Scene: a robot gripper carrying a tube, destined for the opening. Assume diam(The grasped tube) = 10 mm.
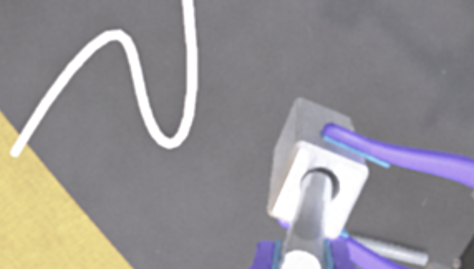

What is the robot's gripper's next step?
Tilt the tube's tail end 5 degrees right and 3 degrees to the far side, pivoting on its tip. Move the tube 3 mm to the far side. Then guide it straight in.
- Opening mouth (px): [319, 186]
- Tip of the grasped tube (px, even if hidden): [316, 186]
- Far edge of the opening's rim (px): [321, 204]
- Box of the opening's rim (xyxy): [300, 168, 339, 204]
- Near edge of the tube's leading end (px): [315, 172]
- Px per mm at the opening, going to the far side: 2.8
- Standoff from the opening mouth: 6 mm
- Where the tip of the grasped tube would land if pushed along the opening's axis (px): [316, 179]
